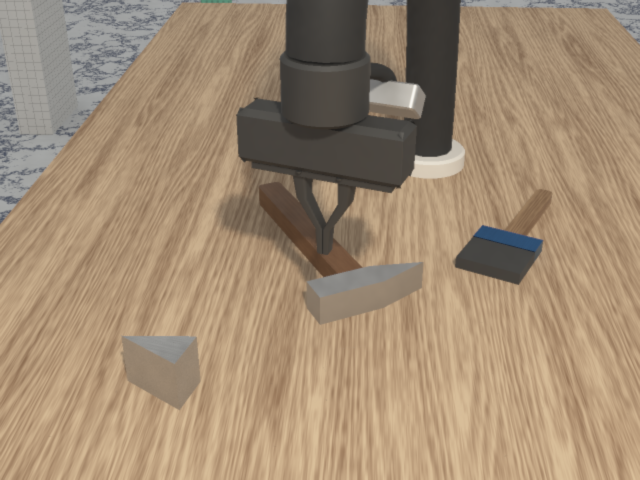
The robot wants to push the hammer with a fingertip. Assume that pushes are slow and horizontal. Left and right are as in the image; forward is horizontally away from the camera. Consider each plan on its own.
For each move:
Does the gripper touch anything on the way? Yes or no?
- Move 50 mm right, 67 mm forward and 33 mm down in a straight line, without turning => No
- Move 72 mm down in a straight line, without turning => Yes
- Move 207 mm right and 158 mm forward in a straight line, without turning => No
